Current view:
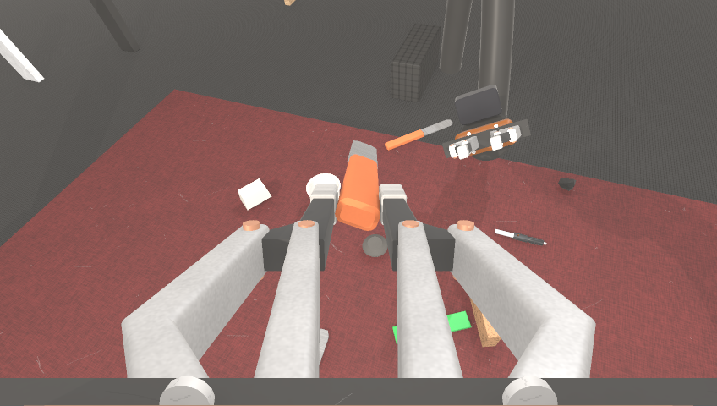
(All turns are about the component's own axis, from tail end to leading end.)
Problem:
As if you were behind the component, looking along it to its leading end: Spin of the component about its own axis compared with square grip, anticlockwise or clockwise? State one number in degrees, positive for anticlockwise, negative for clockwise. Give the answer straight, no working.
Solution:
-19.5
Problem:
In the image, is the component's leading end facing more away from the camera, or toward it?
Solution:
Away
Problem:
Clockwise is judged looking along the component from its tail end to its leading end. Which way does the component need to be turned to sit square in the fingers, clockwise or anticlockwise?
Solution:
Anticlockwise
